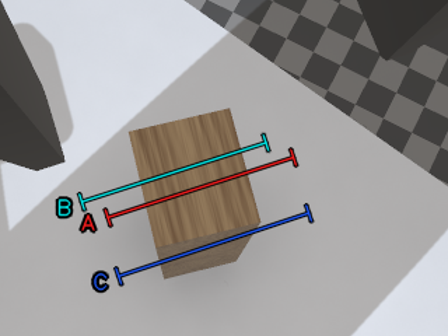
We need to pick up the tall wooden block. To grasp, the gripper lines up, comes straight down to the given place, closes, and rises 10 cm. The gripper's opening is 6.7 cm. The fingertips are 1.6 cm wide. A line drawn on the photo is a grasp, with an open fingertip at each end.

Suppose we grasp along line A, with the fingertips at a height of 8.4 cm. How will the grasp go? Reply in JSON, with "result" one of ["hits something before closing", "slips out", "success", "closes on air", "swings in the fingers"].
{"result": "success"}
